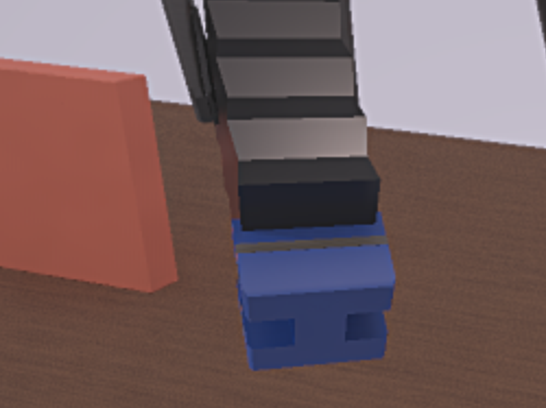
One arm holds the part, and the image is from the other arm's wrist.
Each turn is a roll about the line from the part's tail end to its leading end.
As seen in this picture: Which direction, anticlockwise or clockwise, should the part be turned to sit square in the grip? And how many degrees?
Anticlockwise, 7°
